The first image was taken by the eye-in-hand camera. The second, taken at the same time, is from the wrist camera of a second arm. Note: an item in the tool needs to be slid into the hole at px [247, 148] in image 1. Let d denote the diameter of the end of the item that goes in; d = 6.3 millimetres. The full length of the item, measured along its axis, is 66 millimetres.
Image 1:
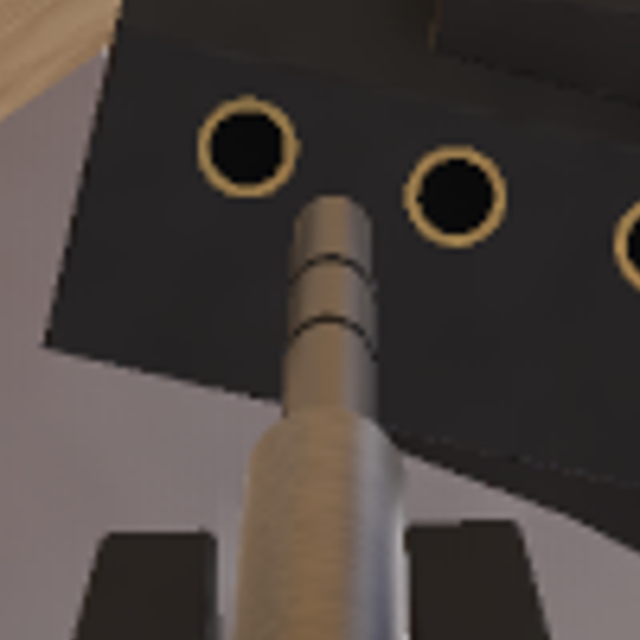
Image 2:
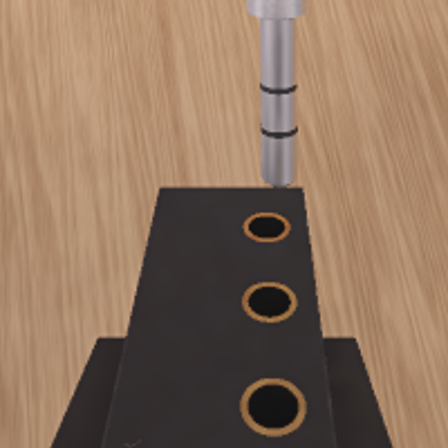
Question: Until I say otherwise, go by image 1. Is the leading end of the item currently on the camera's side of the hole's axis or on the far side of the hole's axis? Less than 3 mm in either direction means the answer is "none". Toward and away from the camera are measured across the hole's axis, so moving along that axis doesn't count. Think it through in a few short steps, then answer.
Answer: Image 1: tip at [333, 228], hole at [247, 148]
Image 2: tip at [279, 180], hole at [266, 227]
Let g be the gap along the axis, d the offset away from image 1's camera, and s the offset to the right in image 1
s ≈ 7.4 mm
In image 1 it looks 5.3 mm out along the axis: 0.46 g + 0.88 d - 0.04 s = 5.3
In image 2 it looks 7.1 mm out along the axis: 0.83 g - 0.12 d - 0.54 s = 7.1
Solving: g = 13.3 mm, d = -0.6 mm
Answer: none
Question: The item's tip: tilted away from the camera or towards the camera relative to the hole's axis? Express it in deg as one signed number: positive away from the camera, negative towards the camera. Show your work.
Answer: If it were straight, the item would be seen about 29° from end-on
It's seen about 30° from end-on
Its rear end leans 30 - 29 = 1° away from the camera, so its tip points towards the camera
Answer: -1
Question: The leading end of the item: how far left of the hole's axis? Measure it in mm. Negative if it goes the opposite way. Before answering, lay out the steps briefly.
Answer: Tip at [333, 228], hole at [247, 148]
Gap along the axis ≈ 13.1 mm
Pushed straight in, it lands at [332, 144]
Its miss has a component of 84.8 px right
Scale that way ≈ 11.47 px/mm
Offset = 84.8 / 11.47 = 7.4 mm
Answer: -7.4
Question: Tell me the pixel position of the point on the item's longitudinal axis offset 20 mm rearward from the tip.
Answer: [328, 389]
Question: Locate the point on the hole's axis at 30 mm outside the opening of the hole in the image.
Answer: [232, 364]
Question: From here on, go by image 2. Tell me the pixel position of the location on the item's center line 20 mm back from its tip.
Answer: [278, 66]
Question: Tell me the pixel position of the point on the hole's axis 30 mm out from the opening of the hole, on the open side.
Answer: [267, 68]
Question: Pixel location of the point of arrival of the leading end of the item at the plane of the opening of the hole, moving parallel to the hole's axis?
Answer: [279, 253]
